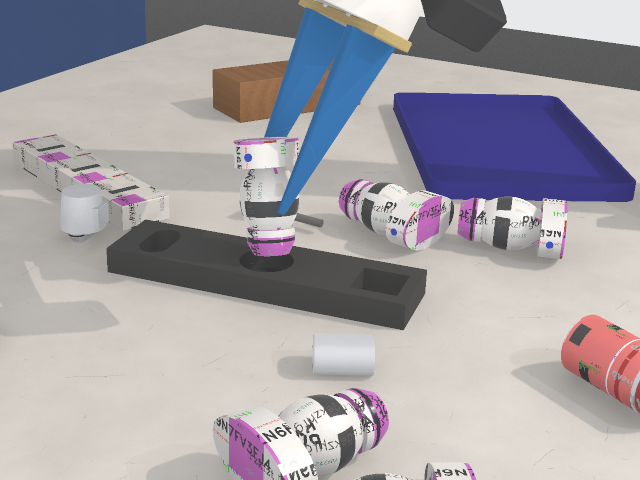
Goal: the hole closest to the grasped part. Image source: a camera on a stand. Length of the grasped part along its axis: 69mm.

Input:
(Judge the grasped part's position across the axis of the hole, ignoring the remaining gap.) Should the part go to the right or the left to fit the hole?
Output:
It should go to the left.
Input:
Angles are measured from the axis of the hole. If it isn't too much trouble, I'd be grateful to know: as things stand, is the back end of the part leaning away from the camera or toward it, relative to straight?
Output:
Away
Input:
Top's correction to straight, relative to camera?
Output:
16° toward the camera.
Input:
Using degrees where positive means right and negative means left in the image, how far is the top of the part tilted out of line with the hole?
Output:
-4°
